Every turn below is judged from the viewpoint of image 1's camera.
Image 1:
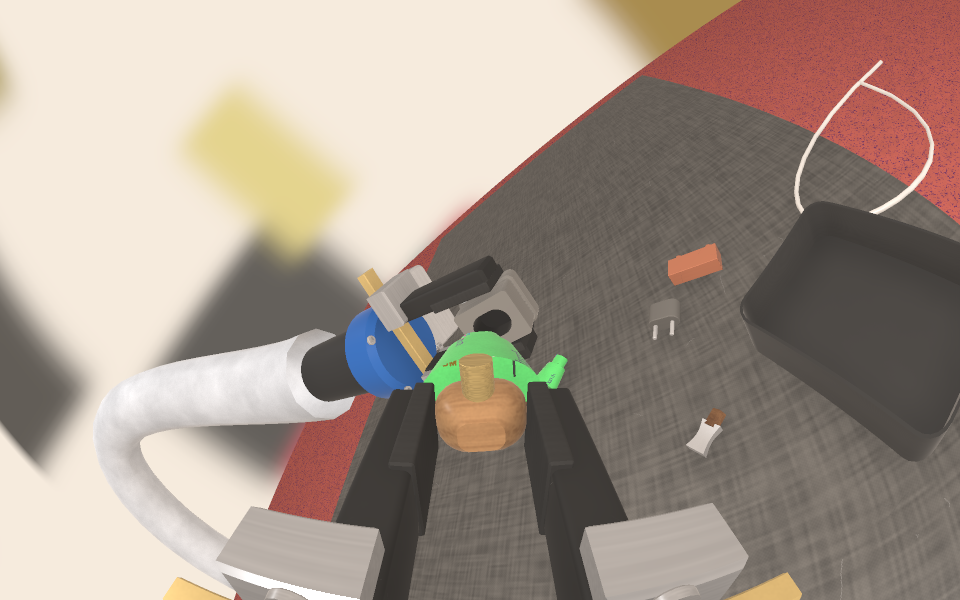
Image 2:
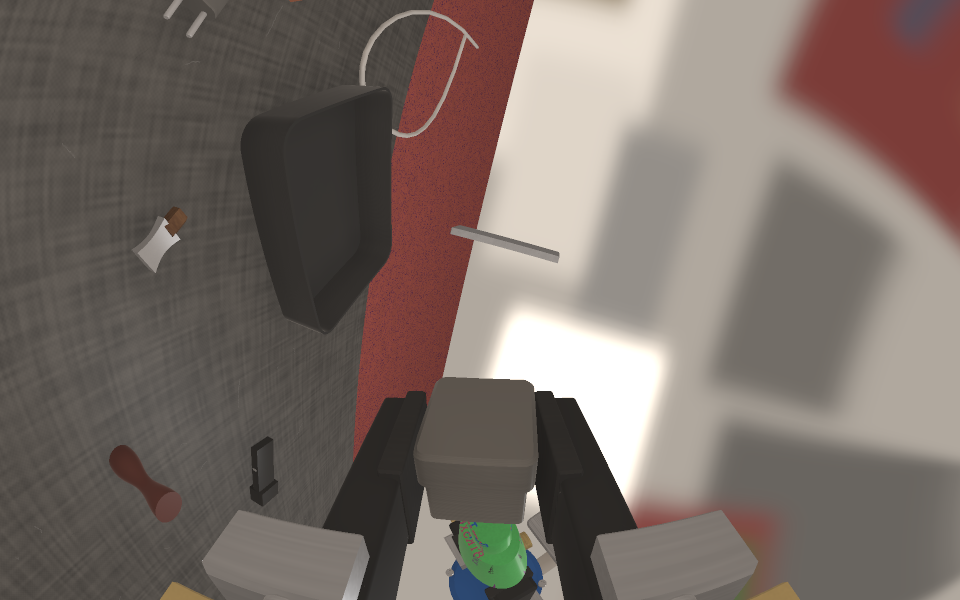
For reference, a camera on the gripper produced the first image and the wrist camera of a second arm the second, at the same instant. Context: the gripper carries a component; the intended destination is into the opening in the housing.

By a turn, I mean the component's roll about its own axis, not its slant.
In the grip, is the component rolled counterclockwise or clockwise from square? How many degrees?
4.2 deg counterclockwise

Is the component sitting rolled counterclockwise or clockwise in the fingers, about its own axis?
counterclockwise
